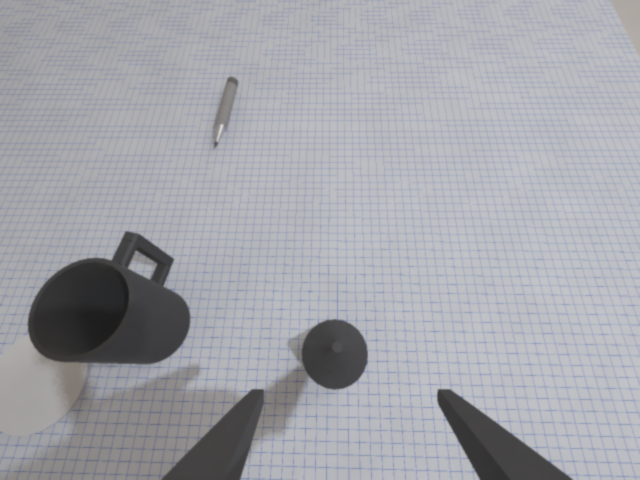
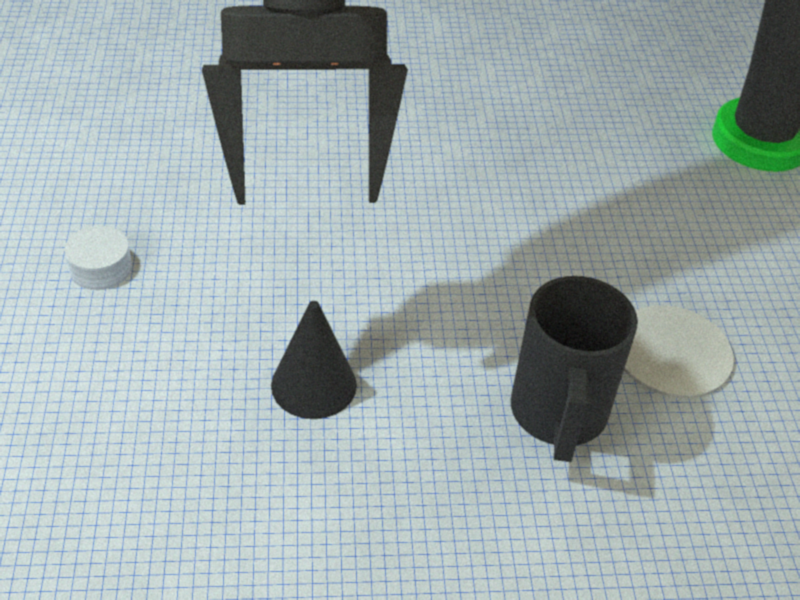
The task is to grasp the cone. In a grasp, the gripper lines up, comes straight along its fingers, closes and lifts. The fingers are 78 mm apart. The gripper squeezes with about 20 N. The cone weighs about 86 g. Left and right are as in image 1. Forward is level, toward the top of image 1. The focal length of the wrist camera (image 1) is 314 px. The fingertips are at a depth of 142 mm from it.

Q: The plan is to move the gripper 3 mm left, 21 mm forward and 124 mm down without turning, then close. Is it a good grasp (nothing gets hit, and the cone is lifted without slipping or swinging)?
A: Yes

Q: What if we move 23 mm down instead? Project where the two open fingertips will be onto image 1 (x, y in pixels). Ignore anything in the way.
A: [272, 392] and [423, 391]

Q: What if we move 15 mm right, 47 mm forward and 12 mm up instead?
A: [297, 288] and [463, 286]

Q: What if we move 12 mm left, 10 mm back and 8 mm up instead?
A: [230, 423] and [418, 423]

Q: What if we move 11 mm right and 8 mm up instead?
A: [285, 396] and [469, 396]
